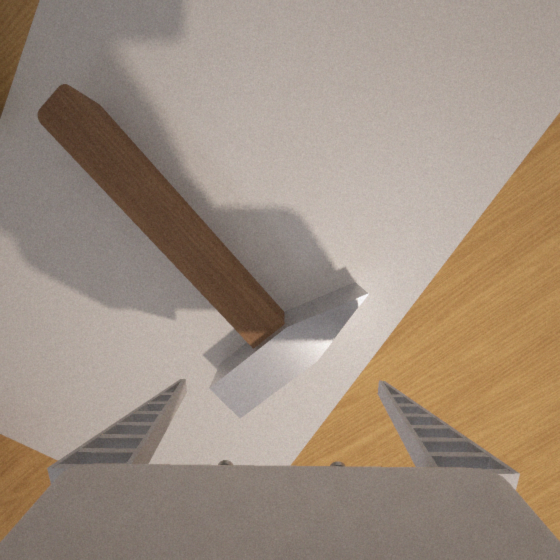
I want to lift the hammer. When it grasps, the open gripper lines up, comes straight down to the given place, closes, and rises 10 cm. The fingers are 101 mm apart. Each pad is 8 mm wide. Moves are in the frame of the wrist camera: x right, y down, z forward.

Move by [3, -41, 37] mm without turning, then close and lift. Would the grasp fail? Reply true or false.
true

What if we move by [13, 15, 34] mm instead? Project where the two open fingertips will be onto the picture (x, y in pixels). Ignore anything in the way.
[224, 388] and [379, 389]

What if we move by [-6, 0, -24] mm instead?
[152, 407] and [383, 409]

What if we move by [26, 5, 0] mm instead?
[235, 394] and [427, 396]

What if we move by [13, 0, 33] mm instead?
[224, 365] and [379, 366]
